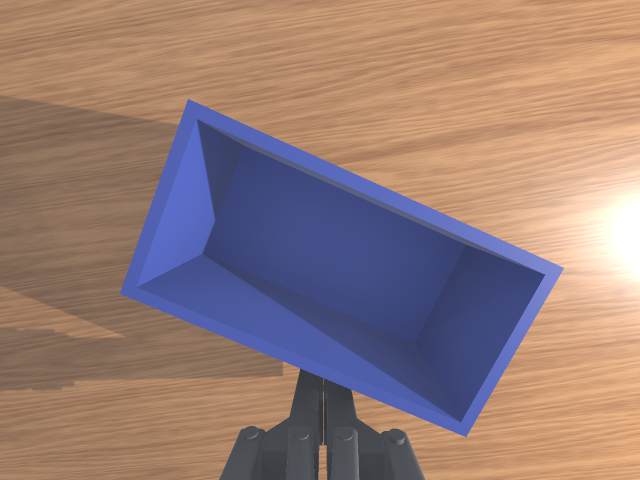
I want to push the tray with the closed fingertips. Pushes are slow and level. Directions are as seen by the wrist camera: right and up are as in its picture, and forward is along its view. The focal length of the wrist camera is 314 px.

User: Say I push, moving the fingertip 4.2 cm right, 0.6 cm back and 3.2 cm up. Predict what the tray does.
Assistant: It slides, and turns counterclockwise by about 30° (seen from above).
